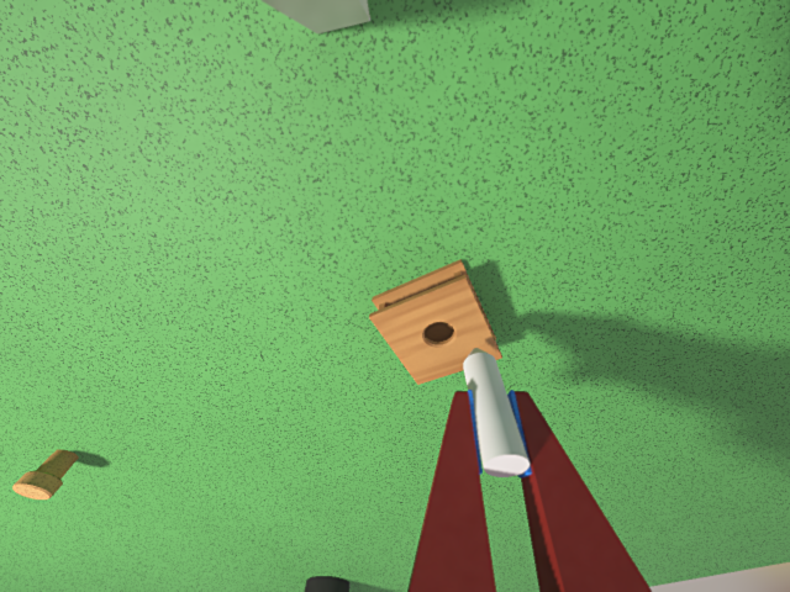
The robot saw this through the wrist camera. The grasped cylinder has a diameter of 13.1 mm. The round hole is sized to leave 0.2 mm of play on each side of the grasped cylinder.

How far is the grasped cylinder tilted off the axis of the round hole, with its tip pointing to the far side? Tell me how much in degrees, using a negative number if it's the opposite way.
0
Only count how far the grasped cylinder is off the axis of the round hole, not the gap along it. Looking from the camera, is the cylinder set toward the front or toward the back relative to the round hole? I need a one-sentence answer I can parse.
It is set toward the back.
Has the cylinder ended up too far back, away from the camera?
Yes
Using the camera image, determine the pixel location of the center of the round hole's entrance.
(439, 335)
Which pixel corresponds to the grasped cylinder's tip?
(476, 350)
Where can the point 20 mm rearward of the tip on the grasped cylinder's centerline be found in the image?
(486, 388)
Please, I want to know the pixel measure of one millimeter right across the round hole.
2.3
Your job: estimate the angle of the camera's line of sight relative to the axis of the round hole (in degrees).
42
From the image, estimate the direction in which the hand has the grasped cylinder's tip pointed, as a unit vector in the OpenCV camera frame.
[0.02, -0.57, 0.82]
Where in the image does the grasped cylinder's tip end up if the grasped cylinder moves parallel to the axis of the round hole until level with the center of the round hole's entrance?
(473, 339)
